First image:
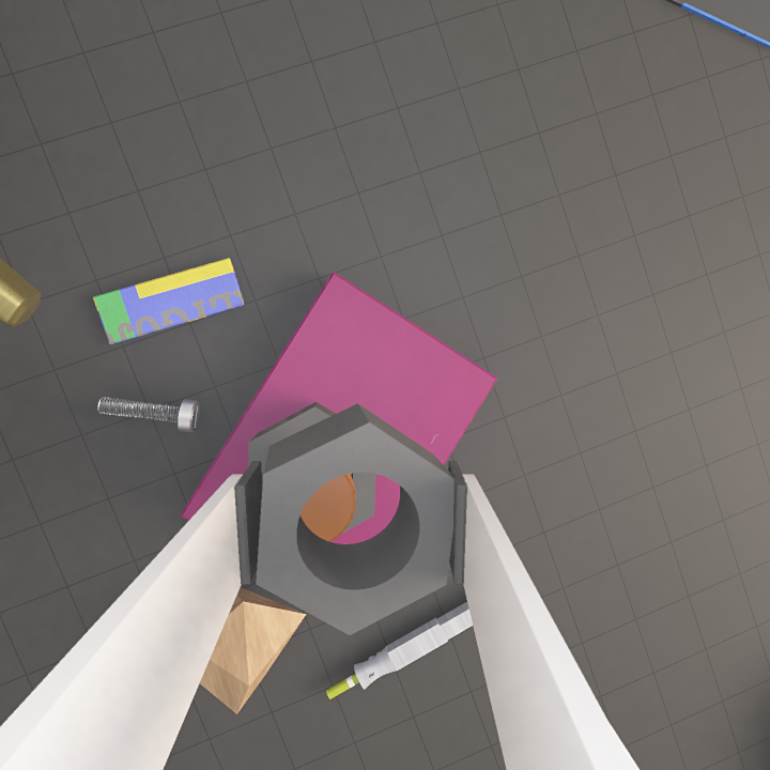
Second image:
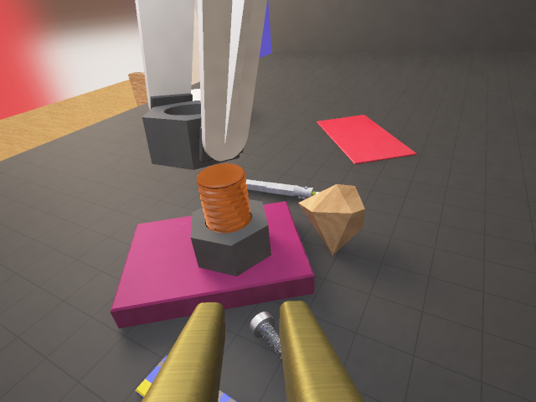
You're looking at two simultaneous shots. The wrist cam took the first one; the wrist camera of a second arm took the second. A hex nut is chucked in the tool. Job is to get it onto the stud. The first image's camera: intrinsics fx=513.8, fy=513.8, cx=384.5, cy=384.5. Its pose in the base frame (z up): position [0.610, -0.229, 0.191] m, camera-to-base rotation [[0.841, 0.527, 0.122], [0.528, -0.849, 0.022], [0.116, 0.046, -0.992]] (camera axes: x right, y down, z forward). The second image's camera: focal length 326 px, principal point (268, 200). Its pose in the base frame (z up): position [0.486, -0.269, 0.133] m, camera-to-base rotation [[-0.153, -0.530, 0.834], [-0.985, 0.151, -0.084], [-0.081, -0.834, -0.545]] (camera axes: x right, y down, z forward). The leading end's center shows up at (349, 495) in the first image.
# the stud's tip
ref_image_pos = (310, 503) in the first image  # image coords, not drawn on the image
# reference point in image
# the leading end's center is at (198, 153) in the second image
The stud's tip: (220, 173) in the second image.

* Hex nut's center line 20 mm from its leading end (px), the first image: (359, 531)
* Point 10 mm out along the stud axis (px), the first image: (309, 515)
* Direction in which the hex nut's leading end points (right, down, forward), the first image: [-0.16, -0.15, 0.98]
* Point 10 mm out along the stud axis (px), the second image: (216, 154)
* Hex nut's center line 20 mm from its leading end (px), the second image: (192, 110)
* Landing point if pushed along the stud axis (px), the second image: (202, 171)
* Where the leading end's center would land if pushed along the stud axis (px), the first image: (347, 485)

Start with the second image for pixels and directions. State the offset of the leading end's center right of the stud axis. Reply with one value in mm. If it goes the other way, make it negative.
-8.2

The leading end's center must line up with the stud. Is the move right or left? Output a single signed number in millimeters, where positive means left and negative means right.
-8.2

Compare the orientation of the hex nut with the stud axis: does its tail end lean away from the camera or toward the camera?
Away

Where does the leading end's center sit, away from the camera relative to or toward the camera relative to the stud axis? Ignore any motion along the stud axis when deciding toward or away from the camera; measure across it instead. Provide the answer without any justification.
Away

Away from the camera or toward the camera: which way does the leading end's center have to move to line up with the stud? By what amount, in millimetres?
Toward, 6.4 mm

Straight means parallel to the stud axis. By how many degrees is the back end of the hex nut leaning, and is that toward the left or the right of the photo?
4°, toward the right.

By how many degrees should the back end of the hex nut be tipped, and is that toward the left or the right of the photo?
4°, toward the left.

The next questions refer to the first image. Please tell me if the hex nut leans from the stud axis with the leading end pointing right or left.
Left
